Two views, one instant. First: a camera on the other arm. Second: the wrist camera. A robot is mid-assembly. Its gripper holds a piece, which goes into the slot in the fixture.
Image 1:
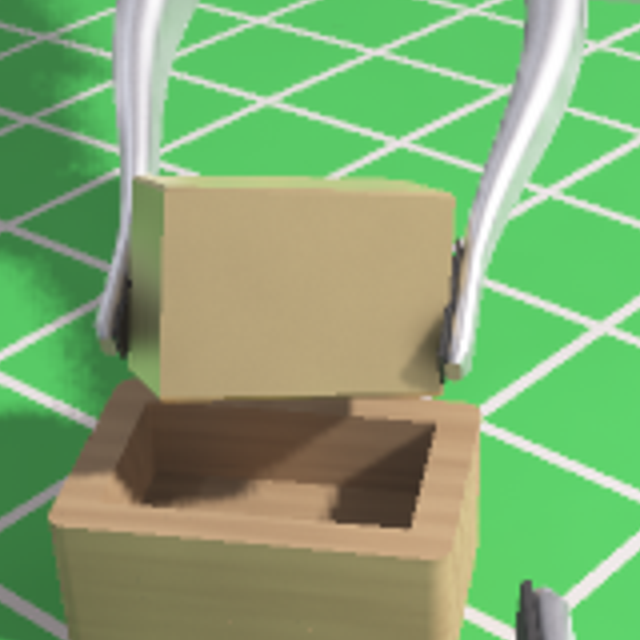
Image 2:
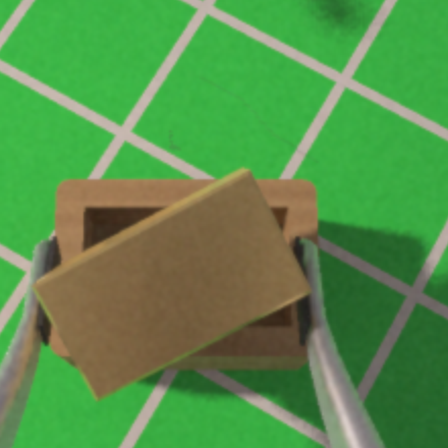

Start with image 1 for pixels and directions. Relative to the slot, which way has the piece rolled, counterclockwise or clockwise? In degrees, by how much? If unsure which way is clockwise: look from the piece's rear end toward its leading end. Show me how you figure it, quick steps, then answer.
Across its leading end, its midline runs from (147,387) to (411,382)
Matched to the slot, that would run from (150,374) to (418,395)
So it's rolled about 28° counterclockwise
Answer: counterclockwise, 28 degrees

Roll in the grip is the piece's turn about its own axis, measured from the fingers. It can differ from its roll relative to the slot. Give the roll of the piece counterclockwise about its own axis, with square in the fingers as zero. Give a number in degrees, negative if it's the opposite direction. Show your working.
Across its leading end, its midline runs from (147,387) to (411,382)
Square in the fingers, that would run from (150,374) to (418,395)
So it's rolled about 28° counterclockwise
Answer: 28

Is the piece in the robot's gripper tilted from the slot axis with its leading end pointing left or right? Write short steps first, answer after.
Leading end at (282,384)
20 mm back along its center line: (288,244)
If it were straight, that would be at (275,260)
The difference has a component of 13.9 px right
At about 7.3 px/mm, that's 13.9 / 7.3 = 1.9 mm
Its rear end leans asin(1.9 / 20) = 5° that way, so its leading end points left
Answer: left

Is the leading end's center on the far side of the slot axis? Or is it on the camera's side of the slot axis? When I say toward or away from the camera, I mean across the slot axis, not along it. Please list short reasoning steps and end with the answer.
Image 1: leading end at (282,384), slot at (271,461)
Image 2: leading end at (177,265), slot at (186,265)
Let g be the gap along the axis, d the offset away from image 1's camera, and s the offset to the right in image 1
s ≈ 2.2 mm
In image 1 it looks 10.8 mm out along the axis: 0.82 g + 0.57 d = 10.8
In image 2 it looks 0.1 mm out along the axis: 0.24 g - 0.95 d - 0.17 s = 0.1
Solving: g = 11.5 mm, d = 2.4 mm
Answer: far side

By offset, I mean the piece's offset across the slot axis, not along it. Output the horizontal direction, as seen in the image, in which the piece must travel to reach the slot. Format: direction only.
left

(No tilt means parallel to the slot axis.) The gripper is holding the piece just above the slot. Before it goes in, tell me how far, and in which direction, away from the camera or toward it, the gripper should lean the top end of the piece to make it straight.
21 degrees, toward the camera

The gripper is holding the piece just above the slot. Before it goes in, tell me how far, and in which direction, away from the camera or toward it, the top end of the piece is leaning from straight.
21 degrees, away from the camera
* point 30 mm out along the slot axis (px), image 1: (260,279)
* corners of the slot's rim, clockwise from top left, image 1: (147,401), (437,423), (410,529), (97,502)
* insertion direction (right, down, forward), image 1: [0.04, 0.74, 0.67]
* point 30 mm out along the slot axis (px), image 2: (183,224)
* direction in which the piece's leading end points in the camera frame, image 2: [0.00, -0.16, 0.99]
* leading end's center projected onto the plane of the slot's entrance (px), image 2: (178,278)
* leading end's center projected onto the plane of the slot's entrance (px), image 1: (286,450)
